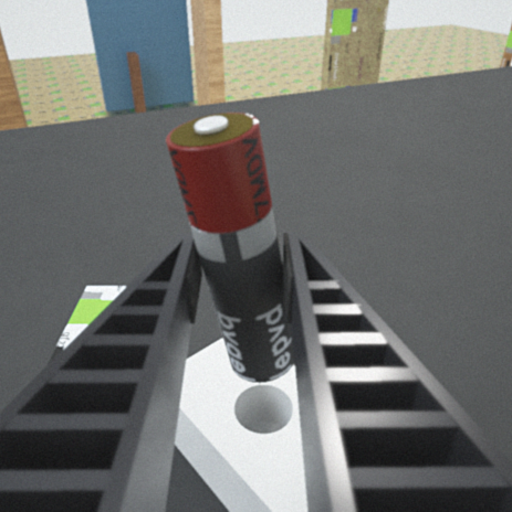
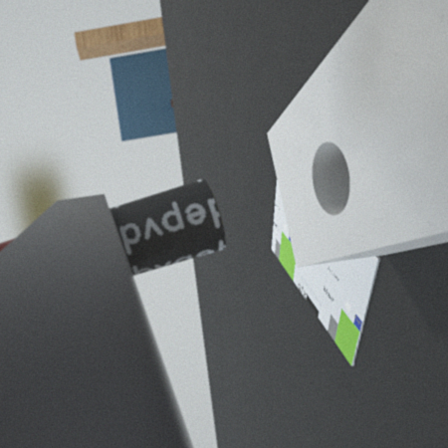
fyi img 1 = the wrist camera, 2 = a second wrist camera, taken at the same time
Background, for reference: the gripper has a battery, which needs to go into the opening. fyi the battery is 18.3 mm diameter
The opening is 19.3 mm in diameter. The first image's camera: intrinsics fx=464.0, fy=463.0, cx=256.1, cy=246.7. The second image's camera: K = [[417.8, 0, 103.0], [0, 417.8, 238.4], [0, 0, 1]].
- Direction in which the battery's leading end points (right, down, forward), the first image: [0.16, 0.81, 0.56]
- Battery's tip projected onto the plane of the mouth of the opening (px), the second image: (345, 193)
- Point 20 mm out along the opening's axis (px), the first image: (263, 365)
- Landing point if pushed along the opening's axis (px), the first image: (262, 430)
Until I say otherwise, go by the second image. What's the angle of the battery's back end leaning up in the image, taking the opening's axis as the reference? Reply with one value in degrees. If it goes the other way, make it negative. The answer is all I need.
-9
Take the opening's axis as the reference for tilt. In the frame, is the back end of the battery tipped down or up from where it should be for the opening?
down
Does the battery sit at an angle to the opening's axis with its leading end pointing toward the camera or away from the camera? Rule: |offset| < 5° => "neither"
neither
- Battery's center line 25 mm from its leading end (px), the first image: (247, 286)
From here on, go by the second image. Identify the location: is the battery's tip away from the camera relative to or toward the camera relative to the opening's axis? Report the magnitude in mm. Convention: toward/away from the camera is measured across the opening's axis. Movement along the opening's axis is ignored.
7.0 mm toward
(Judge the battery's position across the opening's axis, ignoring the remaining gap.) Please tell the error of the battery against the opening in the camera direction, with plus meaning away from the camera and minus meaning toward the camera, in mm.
-7.0 mm
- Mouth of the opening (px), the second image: (329, 179)
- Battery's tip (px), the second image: (214, 213)
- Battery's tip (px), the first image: (263, 356)
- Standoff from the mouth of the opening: 32.2 mm
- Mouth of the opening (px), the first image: (263, 407)
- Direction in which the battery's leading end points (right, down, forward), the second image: [0.95, -0.29, -0.11]
